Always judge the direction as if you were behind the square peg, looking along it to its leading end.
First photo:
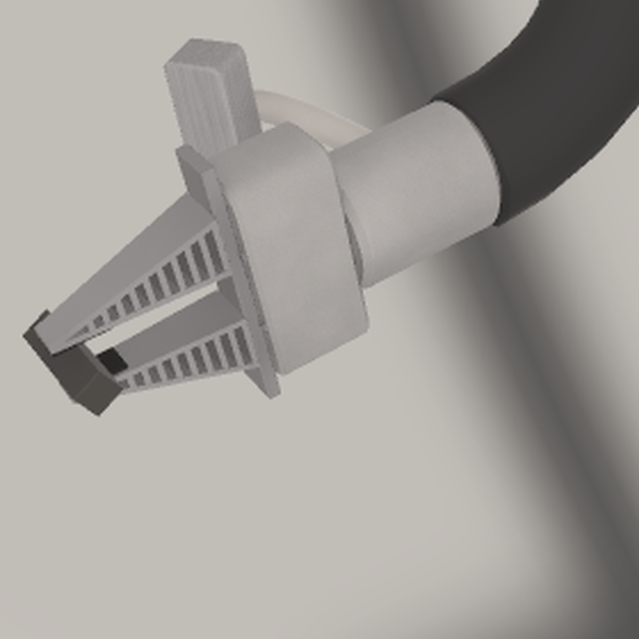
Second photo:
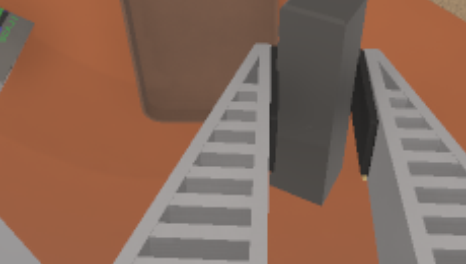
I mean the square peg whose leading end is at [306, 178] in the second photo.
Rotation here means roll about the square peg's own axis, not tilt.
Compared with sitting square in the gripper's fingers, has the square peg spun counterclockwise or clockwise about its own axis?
Clockwise
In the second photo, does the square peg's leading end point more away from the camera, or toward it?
Away
